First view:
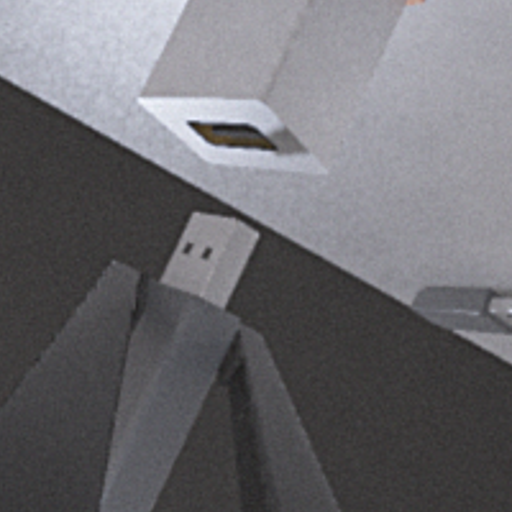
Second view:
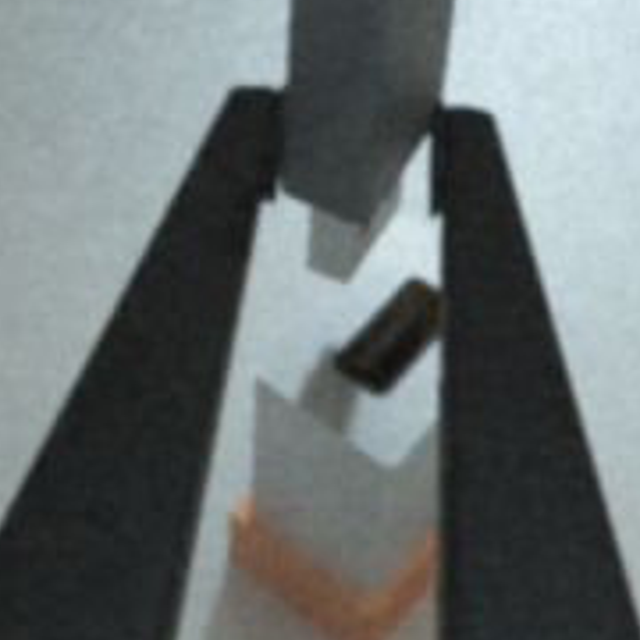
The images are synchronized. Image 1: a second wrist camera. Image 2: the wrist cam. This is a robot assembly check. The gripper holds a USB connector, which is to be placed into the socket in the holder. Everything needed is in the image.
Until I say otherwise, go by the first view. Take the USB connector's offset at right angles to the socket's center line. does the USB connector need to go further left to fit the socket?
yes
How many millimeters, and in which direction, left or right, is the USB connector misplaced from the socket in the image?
4.7 mm, right
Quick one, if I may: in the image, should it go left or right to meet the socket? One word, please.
left
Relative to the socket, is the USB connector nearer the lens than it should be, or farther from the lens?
Farther
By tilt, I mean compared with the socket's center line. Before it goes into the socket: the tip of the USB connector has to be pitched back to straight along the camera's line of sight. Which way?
Away from the lens
